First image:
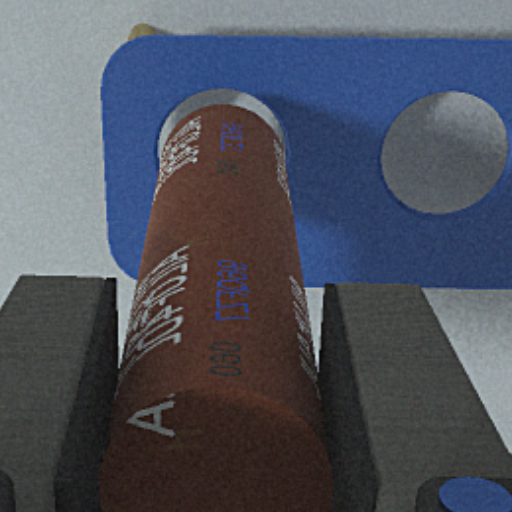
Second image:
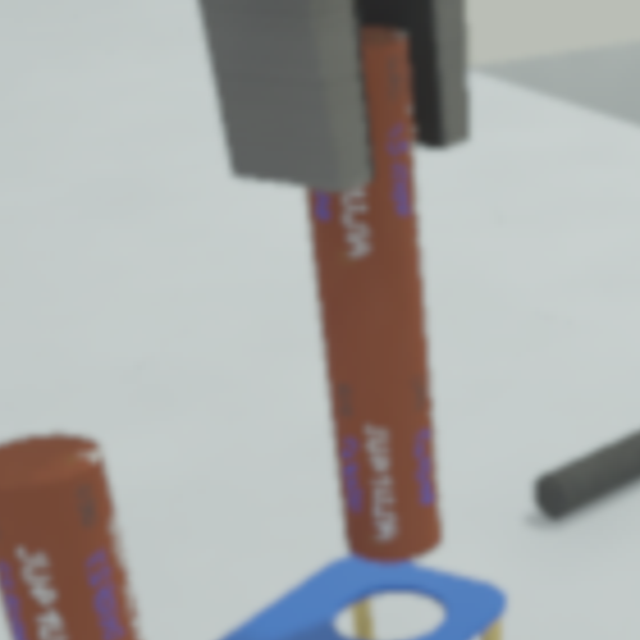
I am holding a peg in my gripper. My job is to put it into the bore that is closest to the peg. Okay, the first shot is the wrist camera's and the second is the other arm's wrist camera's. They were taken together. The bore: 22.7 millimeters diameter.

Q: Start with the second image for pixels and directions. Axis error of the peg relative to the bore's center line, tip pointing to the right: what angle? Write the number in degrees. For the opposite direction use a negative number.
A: -1
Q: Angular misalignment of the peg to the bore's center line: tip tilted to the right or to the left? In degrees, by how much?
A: Left, 1°
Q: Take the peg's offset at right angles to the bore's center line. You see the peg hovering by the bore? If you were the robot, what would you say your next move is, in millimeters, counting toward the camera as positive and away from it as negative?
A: -2 mm
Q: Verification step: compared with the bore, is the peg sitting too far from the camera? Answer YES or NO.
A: NO
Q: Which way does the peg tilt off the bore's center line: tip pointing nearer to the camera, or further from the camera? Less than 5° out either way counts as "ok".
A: ok
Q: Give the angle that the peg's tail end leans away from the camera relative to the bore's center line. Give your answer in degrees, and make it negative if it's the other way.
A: -1
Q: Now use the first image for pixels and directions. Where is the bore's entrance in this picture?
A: (222, 154)
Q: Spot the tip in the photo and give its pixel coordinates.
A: (223, 165)
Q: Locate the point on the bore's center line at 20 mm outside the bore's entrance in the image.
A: (221, 192)
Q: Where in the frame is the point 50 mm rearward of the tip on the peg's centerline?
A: (220, 287)
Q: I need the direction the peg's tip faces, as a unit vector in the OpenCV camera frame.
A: [-0.01, -0.46, 0.89]
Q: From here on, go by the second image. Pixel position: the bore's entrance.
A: (389, 612)
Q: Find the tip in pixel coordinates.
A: (394, 540)
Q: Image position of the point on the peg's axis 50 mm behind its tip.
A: (371, 295)
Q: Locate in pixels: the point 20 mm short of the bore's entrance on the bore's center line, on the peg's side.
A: (379, 525)
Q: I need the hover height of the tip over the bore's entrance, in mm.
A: 18 mm
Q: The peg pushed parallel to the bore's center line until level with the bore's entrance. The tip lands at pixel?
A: (402, 616)
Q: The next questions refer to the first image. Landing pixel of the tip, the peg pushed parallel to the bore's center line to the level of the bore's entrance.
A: (223, 134)
